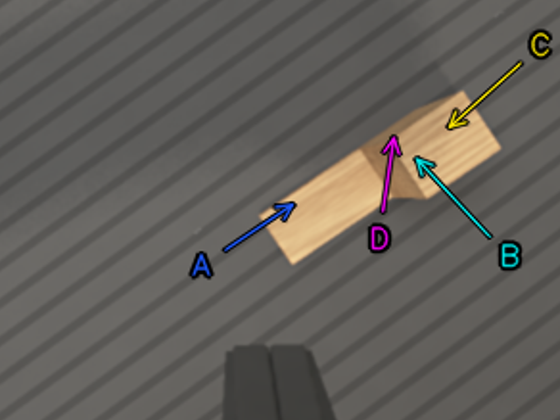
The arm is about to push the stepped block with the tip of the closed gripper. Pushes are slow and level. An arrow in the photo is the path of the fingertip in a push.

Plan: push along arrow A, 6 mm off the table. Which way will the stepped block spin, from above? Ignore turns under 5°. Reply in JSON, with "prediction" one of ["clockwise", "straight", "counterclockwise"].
{"prediction": "straight"}
